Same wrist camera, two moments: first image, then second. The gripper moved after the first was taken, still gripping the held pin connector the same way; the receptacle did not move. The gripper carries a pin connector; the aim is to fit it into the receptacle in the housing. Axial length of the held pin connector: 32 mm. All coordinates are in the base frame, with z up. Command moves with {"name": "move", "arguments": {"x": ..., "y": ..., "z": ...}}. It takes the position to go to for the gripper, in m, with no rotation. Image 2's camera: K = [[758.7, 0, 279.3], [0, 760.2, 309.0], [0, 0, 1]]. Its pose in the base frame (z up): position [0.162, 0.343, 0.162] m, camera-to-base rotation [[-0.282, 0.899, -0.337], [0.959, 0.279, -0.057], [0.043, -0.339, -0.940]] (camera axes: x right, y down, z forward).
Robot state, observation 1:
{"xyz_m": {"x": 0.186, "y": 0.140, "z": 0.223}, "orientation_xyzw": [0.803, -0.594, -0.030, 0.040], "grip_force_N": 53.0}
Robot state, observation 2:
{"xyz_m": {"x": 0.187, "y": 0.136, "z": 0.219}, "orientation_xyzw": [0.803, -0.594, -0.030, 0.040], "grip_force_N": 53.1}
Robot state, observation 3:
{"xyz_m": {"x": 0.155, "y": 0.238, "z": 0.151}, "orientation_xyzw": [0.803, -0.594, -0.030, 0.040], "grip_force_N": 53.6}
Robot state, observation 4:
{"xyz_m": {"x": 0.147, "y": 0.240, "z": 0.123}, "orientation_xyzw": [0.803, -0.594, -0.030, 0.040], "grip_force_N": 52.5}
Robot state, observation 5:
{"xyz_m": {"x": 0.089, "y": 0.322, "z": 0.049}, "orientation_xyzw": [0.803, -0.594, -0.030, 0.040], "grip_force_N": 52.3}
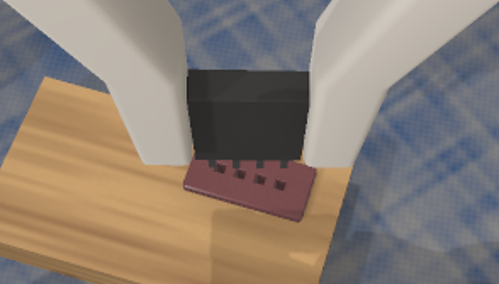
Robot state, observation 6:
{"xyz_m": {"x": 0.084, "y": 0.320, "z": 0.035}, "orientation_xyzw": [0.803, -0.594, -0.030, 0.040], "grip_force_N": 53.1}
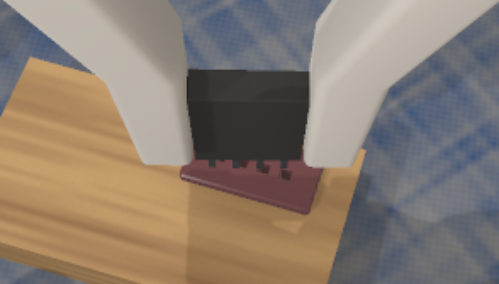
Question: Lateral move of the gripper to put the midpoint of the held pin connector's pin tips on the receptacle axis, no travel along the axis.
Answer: {"name": "move", "arguments": {"x": 0.080, "y": 0.320, "z": 0.035}}
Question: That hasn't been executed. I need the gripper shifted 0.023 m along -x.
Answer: {"name": "move", "arguments": {"x": 0.061, "y": 0.320, "z": 0.035}}
